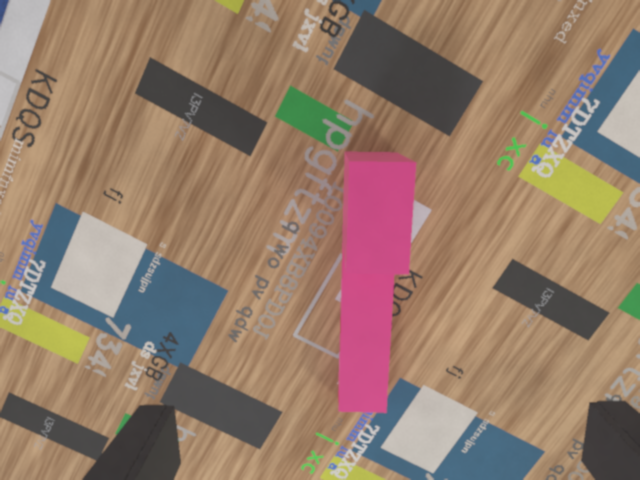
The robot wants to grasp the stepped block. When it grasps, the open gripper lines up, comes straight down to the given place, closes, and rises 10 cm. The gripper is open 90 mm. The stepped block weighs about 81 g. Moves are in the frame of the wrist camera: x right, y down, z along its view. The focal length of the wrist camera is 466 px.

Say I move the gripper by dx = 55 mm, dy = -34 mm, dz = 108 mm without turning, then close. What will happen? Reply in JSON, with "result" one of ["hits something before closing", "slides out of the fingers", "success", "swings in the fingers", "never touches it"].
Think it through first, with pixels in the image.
Open fingertips: (369, 261) and (568, 258)
Their height above the table: 26 mm
Way in: a finger hits the stepped block at (374, 274).
Answer: {"result": "hits something before closing"}

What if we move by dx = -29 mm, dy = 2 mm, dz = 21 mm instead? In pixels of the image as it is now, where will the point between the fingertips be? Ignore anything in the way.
(259, 406)

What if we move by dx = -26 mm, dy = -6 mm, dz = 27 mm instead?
(273, 371)

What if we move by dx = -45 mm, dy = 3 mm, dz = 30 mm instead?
(210, 399)
